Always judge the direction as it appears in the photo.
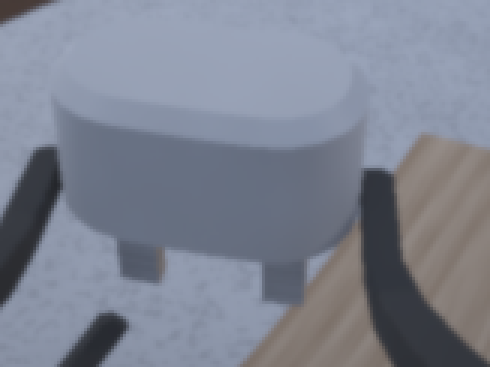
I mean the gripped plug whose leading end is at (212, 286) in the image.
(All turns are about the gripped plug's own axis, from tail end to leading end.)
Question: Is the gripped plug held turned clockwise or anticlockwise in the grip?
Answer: clockwise
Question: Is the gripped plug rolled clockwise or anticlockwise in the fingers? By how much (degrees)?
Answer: 6.0 degrees clockwise
